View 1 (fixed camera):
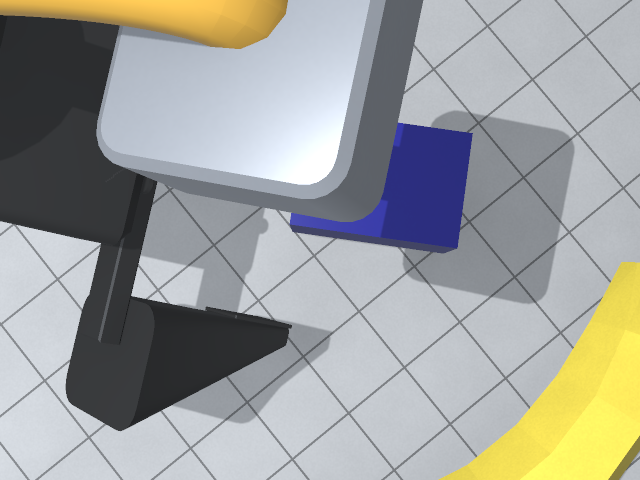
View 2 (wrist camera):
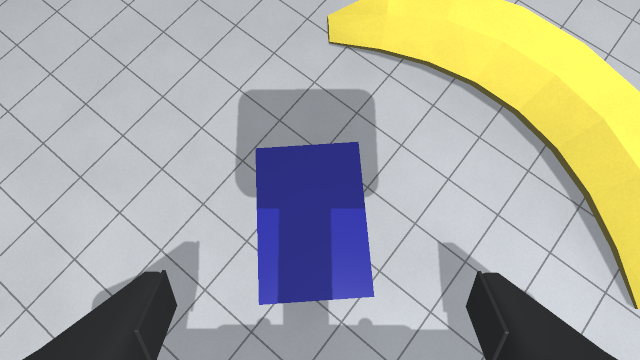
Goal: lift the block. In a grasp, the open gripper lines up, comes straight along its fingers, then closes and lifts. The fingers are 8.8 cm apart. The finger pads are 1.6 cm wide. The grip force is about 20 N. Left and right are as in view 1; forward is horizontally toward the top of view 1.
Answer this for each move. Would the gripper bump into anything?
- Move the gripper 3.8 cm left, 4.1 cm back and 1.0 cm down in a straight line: No
